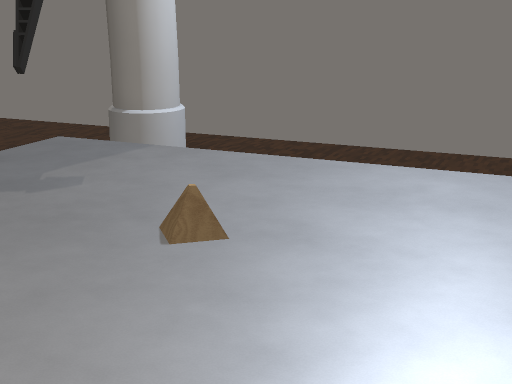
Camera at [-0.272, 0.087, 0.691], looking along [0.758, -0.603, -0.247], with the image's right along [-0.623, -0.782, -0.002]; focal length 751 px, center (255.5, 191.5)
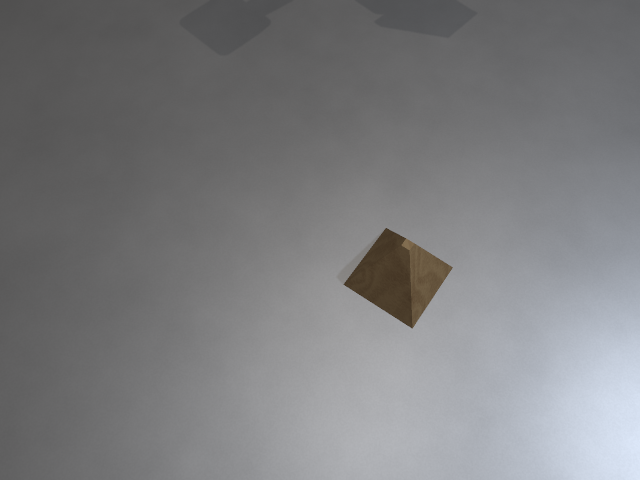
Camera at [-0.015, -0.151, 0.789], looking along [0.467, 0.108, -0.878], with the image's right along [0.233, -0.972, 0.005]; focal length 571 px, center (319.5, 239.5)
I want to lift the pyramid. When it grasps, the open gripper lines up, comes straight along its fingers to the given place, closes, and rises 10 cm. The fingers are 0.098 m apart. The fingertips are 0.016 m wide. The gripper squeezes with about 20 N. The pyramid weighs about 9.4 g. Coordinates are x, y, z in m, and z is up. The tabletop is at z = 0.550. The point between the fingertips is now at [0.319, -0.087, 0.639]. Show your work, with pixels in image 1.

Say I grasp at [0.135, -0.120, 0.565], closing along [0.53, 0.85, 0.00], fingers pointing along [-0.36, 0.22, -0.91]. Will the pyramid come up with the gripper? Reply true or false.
Open fingertips: [25, 212] and [186, 207]
Their height above the table: 0.015 m
Way in: a finger hits the pyramid at [194, 185].
Answer: false
